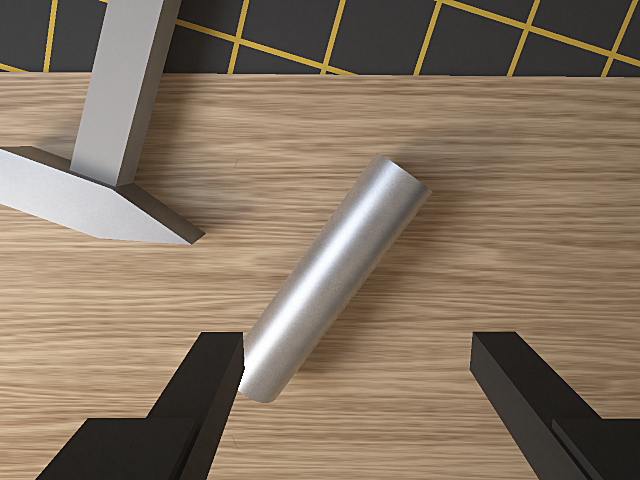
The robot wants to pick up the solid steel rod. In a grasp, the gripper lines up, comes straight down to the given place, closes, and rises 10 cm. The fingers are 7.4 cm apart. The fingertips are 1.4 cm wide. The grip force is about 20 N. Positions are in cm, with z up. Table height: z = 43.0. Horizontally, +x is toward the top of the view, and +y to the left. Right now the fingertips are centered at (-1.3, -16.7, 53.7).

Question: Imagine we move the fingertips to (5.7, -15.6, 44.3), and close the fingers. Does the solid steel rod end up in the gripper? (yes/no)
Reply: no

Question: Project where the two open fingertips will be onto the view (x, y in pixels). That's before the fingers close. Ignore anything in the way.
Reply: (252, 134) and (397, 133)
